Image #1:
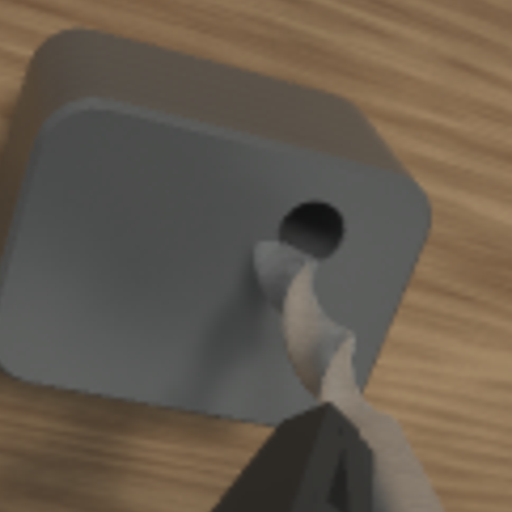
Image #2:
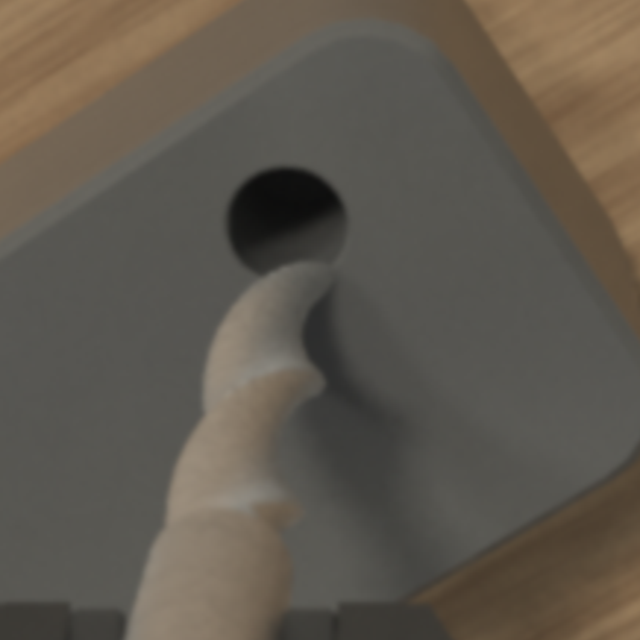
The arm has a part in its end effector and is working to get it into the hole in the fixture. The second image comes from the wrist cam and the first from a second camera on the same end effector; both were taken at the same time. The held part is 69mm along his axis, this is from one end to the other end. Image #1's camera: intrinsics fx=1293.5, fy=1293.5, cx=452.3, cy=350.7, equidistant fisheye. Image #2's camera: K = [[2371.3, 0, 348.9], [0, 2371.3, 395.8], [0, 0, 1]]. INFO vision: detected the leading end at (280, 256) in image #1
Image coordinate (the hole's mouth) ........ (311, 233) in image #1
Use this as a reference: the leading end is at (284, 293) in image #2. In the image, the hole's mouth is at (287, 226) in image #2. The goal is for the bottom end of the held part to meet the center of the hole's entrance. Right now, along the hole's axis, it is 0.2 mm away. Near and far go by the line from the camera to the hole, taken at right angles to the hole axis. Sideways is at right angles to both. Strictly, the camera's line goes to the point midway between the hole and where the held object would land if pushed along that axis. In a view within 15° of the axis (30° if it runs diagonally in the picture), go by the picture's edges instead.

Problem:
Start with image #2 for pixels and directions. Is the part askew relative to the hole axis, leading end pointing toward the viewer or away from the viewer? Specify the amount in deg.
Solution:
Toward, 1°

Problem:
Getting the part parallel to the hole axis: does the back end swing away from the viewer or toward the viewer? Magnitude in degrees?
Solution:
Toward, 1°

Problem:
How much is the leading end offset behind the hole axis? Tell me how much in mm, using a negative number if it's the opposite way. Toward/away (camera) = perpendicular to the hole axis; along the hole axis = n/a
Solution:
4

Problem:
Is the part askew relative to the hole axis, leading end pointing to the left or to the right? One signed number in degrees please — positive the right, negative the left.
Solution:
2

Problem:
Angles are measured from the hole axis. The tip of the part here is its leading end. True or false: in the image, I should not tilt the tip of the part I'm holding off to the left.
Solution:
False
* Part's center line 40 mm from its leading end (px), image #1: (370, 455)
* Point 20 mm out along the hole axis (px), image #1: (358, 319)
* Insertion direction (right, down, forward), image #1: [-0.32, -0.50, 0.81]
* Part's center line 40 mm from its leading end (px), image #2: (217, 589)
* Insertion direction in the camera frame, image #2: [0.02, -0.37, 0.93]
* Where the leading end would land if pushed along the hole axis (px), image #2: (284, 292)
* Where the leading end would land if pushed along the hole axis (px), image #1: (280, 255)

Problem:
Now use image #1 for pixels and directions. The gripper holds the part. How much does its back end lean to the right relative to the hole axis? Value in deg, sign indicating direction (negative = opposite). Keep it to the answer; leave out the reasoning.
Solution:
-1

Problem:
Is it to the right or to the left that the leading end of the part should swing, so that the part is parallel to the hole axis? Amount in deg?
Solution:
Left, 1°
